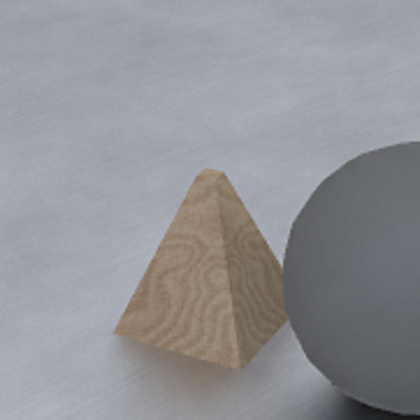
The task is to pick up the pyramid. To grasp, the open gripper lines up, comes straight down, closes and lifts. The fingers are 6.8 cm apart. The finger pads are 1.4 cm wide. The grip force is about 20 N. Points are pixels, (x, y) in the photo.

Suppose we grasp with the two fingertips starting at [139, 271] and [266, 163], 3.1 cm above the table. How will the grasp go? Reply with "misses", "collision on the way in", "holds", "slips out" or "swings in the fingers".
holds
